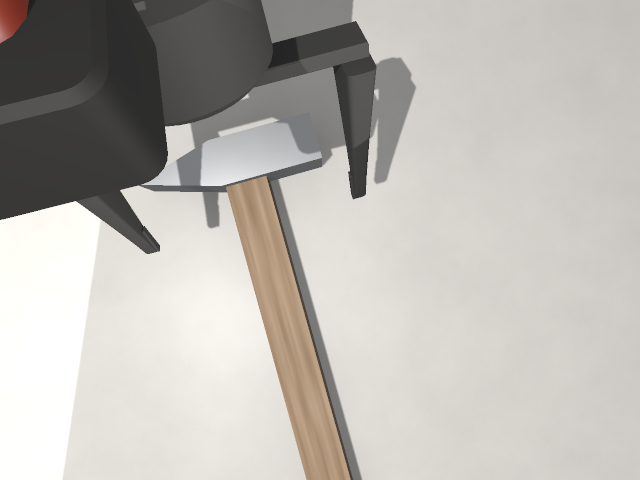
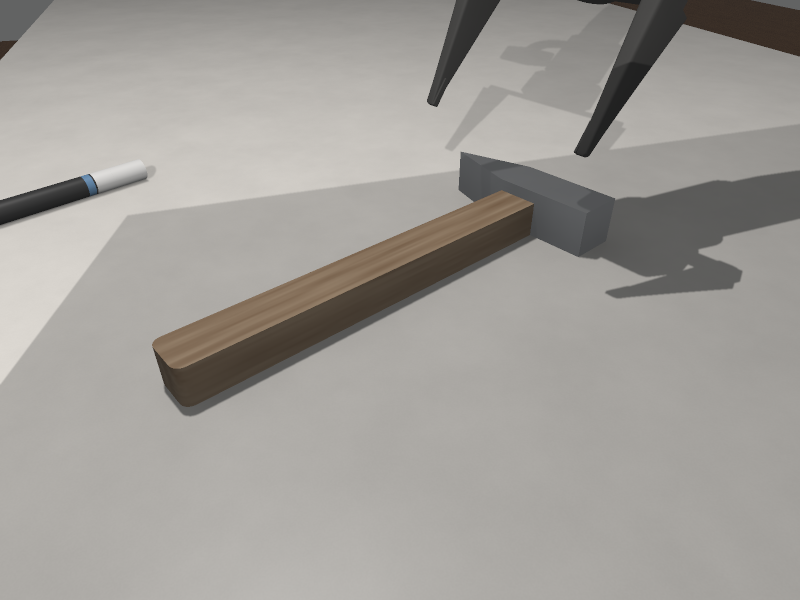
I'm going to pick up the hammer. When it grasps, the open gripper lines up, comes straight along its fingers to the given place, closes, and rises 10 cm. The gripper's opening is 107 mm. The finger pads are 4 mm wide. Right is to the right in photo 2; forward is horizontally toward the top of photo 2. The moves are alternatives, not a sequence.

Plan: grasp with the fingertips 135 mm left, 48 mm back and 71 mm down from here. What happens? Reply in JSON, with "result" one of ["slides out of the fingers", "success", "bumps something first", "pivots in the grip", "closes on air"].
{"result": "bumps something first"}

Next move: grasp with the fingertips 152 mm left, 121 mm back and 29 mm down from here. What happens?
The fingers miss it, and close on air.

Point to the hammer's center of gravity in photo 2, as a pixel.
[519, 210]
